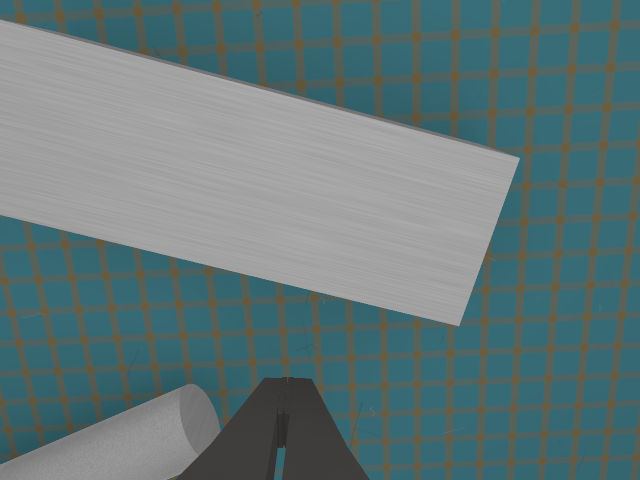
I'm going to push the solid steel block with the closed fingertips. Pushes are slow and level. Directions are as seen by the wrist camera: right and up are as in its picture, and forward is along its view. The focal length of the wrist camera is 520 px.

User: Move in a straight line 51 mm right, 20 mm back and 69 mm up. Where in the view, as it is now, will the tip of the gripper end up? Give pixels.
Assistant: (469, 162)

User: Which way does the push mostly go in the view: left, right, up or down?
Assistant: up

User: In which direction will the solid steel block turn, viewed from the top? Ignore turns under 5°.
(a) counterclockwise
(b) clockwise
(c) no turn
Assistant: a
